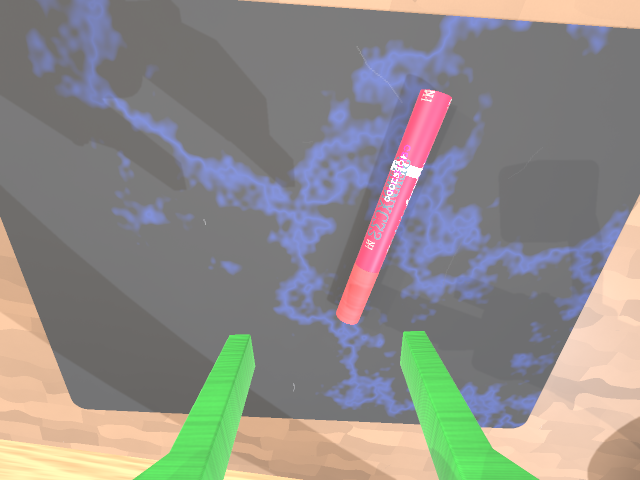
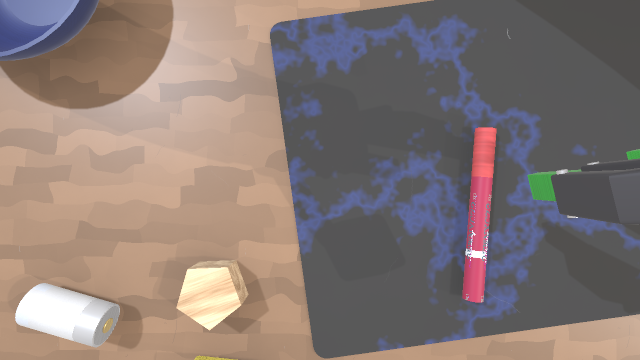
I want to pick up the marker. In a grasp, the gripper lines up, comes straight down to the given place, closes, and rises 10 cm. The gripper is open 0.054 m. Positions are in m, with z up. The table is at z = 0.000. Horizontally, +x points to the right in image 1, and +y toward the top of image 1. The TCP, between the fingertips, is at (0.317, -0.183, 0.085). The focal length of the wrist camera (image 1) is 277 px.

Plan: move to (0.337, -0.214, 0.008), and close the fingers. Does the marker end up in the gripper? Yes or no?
Yes

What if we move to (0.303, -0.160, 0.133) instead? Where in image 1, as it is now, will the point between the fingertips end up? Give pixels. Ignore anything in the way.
(256, 451)

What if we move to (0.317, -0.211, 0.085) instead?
(326, 403)

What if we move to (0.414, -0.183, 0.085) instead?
(594, 350)

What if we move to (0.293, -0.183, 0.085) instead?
(262, 349)
